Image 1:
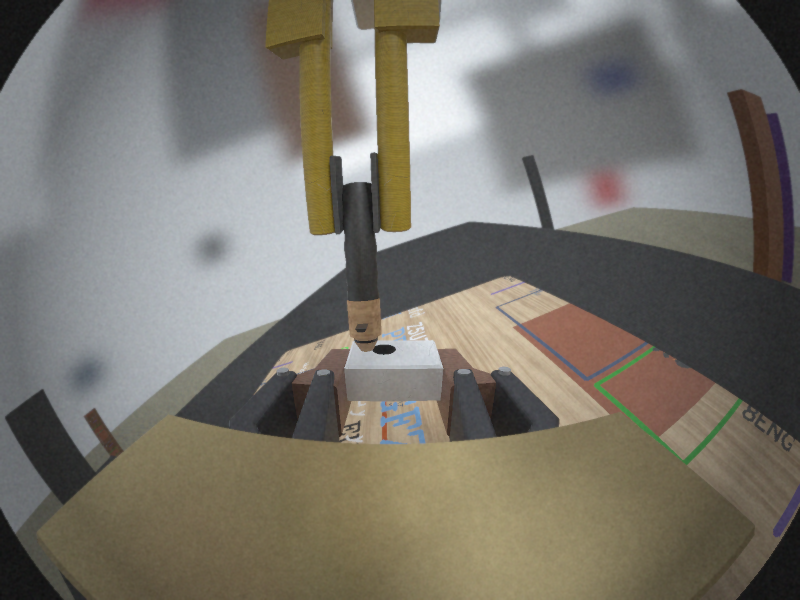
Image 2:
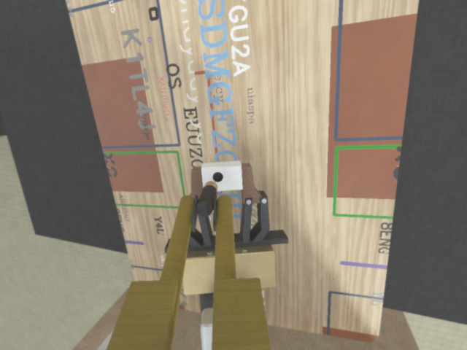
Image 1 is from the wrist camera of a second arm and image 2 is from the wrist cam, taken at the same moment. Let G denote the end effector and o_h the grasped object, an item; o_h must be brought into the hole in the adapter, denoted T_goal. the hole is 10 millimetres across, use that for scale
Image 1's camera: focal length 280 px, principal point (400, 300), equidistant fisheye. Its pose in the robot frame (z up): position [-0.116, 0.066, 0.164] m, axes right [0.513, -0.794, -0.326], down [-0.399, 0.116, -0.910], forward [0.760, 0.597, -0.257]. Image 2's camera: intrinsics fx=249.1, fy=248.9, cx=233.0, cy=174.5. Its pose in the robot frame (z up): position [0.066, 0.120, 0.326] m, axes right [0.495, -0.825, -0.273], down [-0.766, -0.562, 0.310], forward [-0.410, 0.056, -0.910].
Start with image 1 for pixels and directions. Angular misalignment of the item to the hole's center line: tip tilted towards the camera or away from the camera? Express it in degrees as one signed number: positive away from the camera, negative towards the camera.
-7

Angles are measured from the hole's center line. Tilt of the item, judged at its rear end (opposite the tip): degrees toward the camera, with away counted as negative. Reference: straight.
-7°

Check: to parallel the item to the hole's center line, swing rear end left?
no

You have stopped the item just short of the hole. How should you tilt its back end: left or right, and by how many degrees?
Right, 2°

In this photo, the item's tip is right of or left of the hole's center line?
left

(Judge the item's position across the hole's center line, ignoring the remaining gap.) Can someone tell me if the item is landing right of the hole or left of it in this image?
It's landing left of it.

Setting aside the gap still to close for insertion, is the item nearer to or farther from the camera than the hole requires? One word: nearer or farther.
nearer
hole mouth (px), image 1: (384, 349)
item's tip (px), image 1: (366, 349)
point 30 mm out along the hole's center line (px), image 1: (383, 279)
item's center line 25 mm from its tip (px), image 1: (362, 286)
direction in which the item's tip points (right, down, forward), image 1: [0.04, 0.98, 0.17]
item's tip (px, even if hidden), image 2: (211, 185)
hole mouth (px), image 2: (217, 177)
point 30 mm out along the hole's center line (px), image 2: (217, 188)
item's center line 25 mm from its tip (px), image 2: (209, 193)
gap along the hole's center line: 3.2 mm
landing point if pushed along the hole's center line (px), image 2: (211, 184)
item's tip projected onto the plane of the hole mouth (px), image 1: (367, 356)

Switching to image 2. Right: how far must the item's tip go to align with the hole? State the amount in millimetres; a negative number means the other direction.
5.7

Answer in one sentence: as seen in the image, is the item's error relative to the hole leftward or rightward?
Its error is leftward.

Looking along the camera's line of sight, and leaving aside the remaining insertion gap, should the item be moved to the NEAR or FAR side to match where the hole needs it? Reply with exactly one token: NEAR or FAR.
NEAR

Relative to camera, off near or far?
Far
